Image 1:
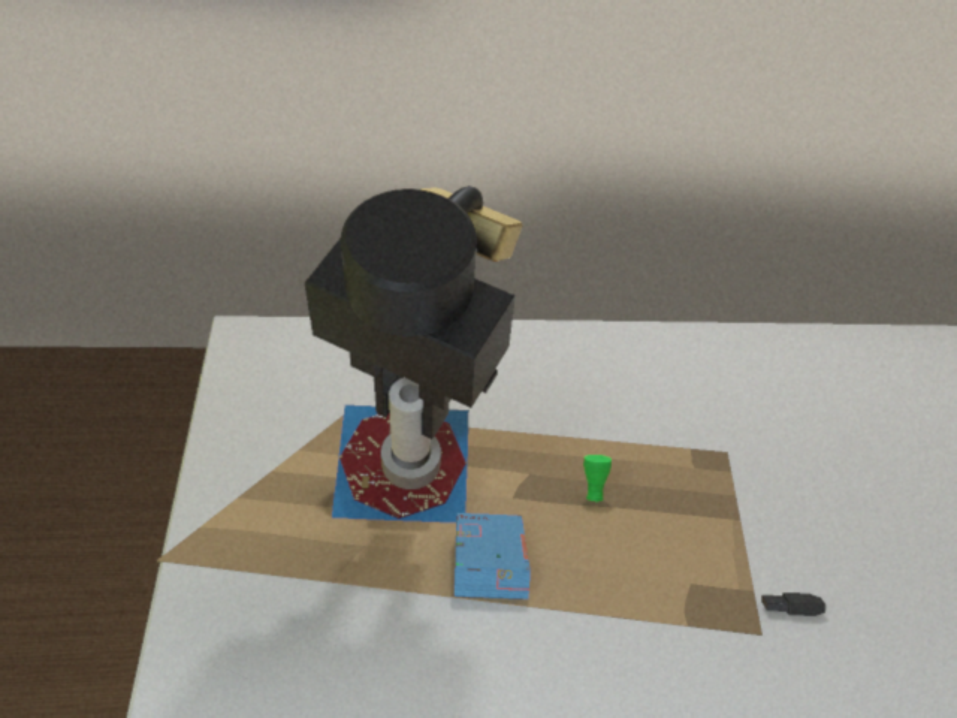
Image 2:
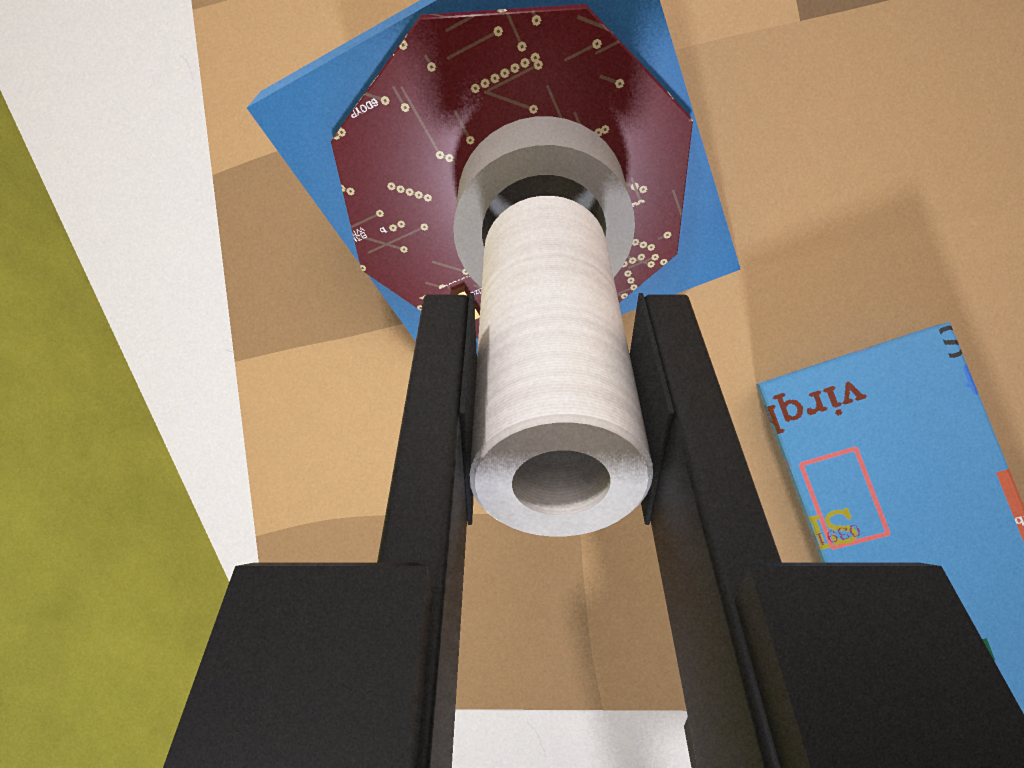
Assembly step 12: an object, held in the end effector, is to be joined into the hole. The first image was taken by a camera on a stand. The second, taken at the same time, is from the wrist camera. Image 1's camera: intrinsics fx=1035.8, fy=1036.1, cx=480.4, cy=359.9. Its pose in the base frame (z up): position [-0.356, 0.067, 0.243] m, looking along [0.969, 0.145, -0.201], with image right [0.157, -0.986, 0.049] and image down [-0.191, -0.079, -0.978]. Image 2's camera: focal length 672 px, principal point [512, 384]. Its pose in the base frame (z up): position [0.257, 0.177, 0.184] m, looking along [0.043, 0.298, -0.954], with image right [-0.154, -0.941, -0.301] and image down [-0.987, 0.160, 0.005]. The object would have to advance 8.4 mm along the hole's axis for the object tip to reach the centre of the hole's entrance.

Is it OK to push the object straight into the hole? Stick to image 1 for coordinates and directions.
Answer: Yes. It's lined up and straight, so slide it straight in.
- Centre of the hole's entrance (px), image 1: [411, 451]
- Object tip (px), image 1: [411, 445]
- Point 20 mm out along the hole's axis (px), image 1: [410, 436]
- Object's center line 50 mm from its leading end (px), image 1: [410, 404]
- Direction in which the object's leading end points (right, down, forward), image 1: [-0.04, 0.57, 0.82]
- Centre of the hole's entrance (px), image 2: [543, 234]
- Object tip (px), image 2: [545, 252]
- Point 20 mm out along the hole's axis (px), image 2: [547, 284]
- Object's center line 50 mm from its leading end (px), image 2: [556, 420]
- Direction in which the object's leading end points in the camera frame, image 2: [0.00, -0.66, 0.75]
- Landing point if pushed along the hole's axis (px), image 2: [543, 233]
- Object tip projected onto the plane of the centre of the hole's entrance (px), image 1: [411, 451]
